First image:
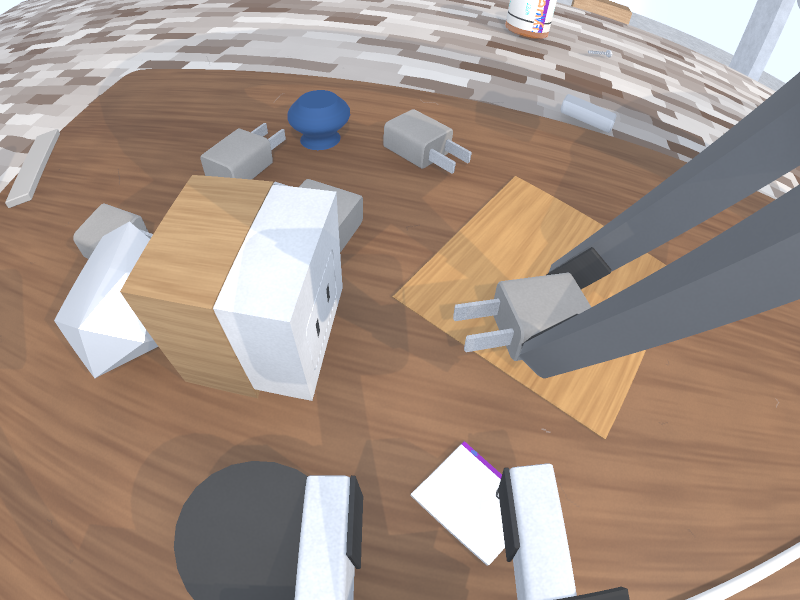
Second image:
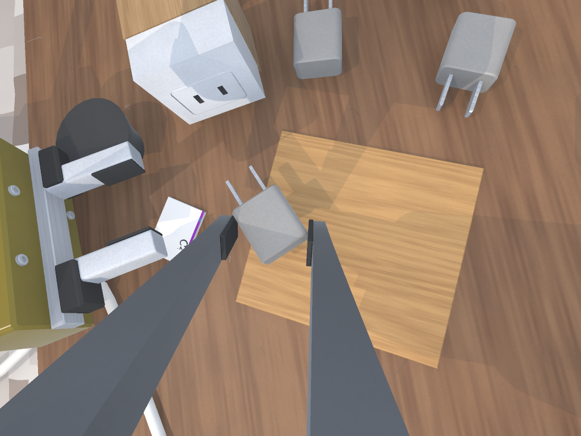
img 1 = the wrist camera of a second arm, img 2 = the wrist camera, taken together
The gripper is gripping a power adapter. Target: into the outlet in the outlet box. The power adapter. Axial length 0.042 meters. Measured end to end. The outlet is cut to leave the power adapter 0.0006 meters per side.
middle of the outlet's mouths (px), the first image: (323, 310)
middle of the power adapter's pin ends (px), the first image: (459, 328)
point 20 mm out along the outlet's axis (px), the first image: (388, 320)
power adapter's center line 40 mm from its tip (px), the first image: (572, 310)
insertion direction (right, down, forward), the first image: [-0.99, -0.15, 0.02]
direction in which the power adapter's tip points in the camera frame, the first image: [-0.98, 0.13, -0.14]
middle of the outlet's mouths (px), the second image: (210, 94)
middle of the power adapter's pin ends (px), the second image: (239, 175)
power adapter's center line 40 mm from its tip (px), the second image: (284, 246)
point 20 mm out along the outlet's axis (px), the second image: (219, 132)
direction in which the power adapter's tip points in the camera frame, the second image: [-0.53, -0.81, 0.24]
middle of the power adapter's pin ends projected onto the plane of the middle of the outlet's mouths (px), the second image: (221, 96)
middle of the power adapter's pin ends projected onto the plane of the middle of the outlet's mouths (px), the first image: (327, 307)
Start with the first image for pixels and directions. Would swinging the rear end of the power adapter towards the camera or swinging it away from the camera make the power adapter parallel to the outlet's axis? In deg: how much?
towards, 9°
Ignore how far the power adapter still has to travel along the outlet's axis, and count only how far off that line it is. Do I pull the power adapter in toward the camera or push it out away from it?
Pull it in toward the camera, 5.4 mm.
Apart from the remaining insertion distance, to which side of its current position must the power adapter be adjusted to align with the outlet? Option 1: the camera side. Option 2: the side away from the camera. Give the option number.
1
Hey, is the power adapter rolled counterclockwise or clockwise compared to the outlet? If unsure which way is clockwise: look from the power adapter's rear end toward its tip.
clockwise
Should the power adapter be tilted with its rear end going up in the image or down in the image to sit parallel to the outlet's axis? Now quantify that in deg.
down, 17°
